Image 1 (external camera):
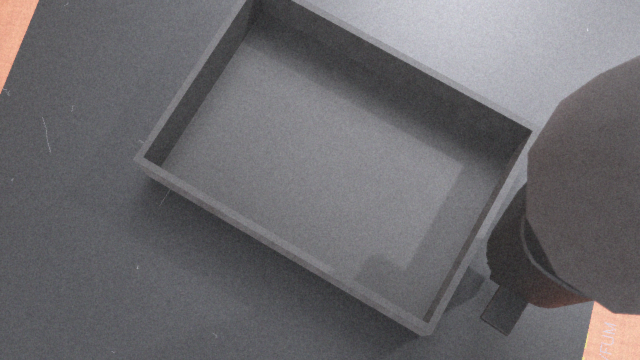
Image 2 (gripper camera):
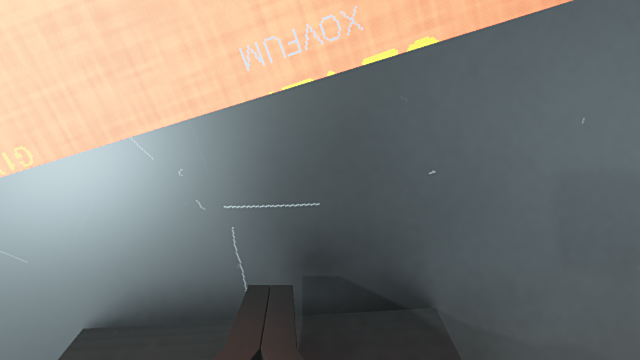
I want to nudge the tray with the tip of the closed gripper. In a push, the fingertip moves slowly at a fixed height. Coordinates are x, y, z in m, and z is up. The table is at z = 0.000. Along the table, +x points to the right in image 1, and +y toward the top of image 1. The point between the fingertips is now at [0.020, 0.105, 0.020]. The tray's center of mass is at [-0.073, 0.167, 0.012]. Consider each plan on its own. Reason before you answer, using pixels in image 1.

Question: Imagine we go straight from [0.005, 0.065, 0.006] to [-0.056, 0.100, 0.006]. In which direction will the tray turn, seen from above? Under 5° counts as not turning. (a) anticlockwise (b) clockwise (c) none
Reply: Center of mass: [337, 156]
Path: [476, 336] to [366, 272]
Looking along the push, its line passes 0.050 m left of the center of mass.
Pushing on the left turns it clockwise.
Answer: b

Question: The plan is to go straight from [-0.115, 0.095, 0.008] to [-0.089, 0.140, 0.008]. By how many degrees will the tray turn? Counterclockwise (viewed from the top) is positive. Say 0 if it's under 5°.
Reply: Center of mass: [337, 156]
Path: [262, 280] to [309, 203]
Looking along the push, its line passes 0.001 m left of the center of mass.
That leaves almost no lever to turn it.
Answer: 0

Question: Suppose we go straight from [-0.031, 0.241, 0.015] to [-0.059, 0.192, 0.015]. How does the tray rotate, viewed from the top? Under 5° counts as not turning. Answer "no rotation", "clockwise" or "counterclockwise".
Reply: Center of mass: [337, 156]
Path: [406, 36] to [359, 113]
Looking along the push, its line passes 0.002 m right of the center of mass.
That leaves almost no lever to turn it.
Answer: no rotation

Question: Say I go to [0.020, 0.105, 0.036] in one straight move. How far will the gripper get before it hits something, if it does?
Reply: Path of the gripper's tip: [504, 262] to [512, 258]
Height above the table: 0.020 m to 0.036 m
Nothing is in the way.
Answer: All the way

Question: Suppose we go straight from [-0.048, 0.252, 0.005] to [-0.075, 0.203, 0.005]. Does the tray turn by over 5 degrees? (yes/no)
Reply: Center of mass: [337, 156]
Path: [376, 26] to [332, 102]
Looking along the push, its line passes 0.019 m right of the center of mass.
Pushing on the right turns it counterclockwise.
Answer: yes

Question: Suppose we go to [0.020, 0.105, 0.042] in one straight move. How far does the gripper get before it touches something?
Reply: Path of the gripper's tip: [504, 262] to [515, 257]
Height above the table: 0.020 m to 0.042 m
Nothing is in the way.
Answer: All the way
